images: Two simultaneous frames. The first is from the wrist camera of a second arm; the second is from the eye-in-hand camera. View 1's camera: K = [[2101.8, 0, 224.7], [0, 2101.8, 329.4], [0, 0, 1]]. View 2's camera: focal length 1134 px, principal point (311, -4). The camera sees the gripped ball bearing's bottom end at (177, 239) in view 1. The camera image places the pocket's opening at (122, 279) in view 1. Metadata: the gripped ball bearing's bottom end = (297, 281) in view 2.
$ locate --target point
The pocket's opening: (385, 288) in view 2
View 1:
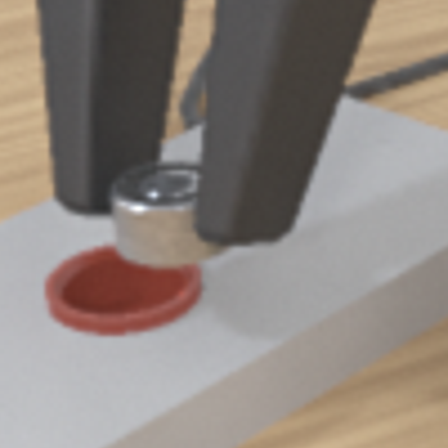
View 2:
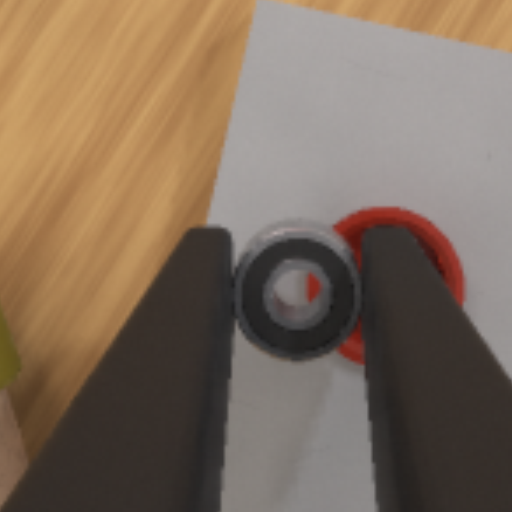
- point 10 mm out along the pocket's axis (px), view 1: (115, 215)
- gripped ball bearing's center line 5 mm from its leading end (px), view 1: (173, 204)
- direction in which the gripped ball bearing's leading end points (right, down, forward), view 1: [0.08, 0.89, 0.46]
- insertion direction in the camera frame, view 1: [0.08, 0.85, 0.51]
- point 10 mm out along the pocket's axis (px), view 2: (389, 300)
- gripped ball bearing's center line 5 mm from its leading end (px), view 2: (297, 290)
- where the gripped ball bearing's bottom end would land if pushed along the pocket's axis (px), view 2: (299, 270)
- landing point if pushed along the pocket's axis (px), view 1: (184, 306)
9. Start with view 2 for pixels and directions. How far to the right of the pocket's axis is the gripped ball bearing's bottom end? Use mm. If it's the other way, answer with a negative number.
-11.8
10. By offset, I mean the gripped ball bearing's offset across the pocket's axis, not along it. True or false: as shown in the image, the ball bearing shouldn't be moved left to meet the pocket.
True
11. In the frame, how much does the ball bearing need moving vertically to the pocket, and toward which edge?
2.3 mm, toward the bottom edge
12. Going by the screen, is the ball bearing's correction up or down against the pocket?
The correction is down on the screen.
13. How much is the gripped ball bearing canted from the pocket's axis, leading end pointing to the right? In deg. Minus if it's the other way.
-2
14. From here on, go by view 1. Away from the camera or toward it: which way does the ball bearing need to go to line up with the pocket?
away
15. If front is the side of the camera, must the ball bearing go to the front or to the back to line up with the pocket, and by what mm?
To the back, 9.2 mm.
